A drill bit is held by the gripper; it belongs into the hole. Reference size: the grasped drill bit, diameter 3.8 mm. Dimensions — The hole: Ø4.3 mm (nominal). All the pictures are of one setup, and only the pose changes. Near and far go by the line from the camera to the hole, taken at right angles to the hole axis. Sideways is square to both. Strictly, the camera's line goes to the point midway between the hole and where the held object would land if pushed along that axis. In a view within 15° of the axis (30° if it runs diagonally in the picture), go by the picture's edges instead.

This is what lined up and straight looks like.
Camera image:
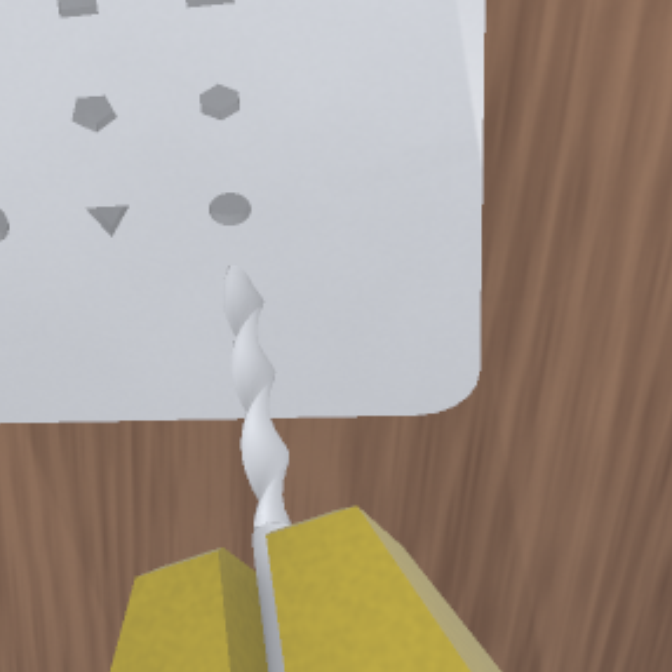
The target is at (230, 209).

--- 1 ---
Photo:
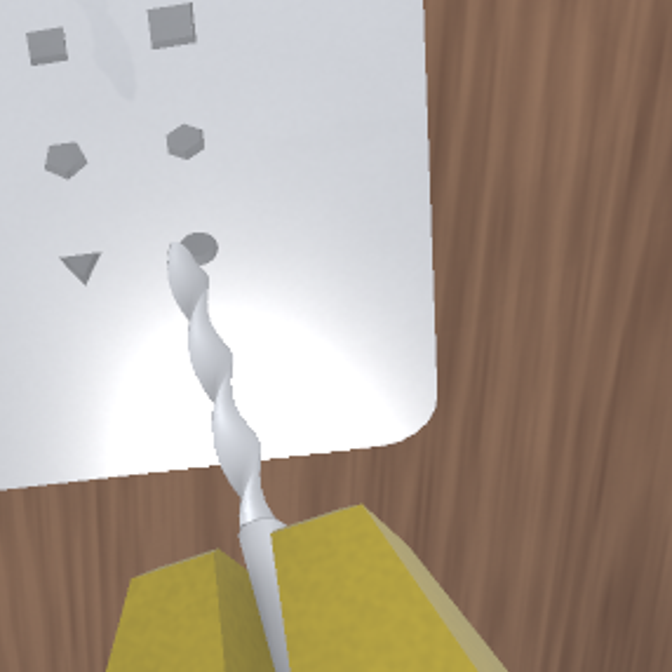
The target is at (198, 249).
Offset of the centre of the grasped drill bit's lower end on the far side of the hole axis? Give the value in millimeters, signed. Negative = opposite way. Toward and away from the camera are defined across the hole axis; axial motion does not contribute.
-9

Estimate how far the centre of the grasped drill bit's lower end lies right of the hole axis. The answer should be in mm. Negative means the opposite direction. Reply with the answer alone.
-2

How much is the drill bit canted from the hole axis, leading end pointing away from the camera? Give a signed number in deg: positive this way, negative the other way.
-11

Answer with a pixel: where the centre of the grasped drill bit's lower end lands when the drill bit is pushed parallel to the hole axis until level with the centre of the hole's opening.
(159, 190)
